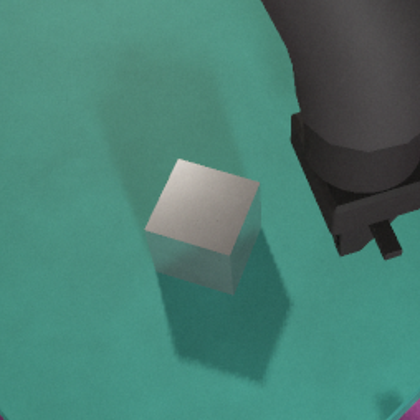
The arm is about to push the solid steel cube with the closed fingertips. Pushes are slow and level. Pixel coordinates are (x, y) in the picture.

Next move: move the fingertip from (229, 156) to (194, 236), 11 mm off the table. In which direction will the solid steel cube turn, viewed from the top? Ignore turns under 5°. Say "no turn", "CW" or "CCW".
CCW
